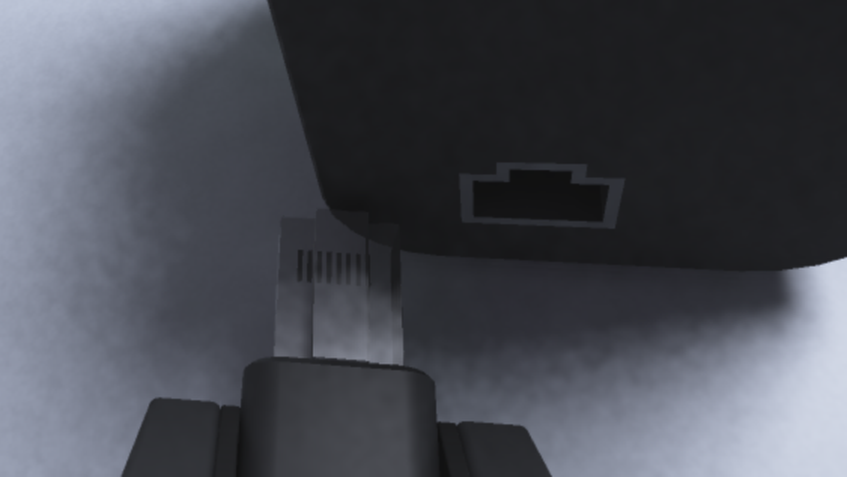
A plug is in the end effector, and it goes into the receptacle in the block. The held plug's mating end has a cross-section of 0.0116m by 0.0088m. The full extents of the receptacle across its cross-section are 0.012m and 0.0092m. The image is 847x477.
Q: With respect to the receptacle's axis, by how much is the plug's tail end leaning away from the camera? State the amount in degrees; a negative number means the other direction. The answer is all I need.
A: 1
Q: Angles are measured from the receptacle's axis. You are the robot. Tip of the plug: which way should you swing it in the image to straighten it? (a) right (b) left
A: a
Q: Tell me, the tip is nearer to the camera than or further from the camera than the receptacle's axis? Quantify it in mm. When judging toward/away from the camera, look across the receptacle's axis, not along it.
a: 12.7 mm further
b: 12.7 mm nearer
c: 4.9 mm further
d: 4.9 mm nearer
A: c
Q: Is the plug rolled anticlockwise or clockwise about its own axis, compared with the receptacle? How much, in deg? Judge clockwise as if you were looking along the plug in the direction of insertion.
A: Clockwise, 13 degrees
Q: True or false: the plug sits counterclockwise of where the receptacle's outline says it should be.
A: False.
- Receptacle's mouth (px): (538, 201)
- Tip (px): (336, 233)
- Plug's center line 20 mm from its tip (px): (335, 438)
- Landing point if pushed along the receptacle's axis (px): (339, 211)
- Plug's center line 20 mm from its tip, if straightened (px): (315, 435)
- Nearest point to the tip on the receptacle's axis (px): (539, 225)
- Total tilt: 5 degrees
